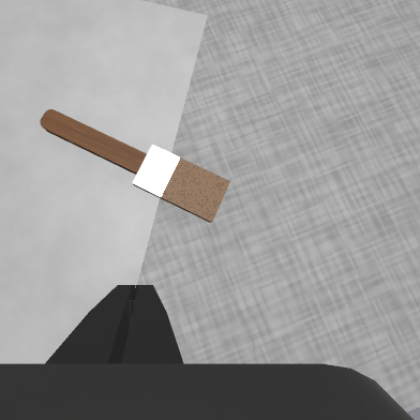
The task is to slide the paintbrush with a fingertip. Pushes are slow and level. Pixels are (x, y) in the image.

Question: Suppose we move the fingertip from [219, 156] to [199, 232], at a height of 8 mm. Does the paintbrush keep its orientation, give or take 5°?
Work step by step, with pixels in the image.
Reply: In the image, it goes mostly down.
The center of mass is at [142, 165].
The push's line passes right of the center of mass.
Pushing down, right of the center of mass, turns it clockwise.
Answer: No
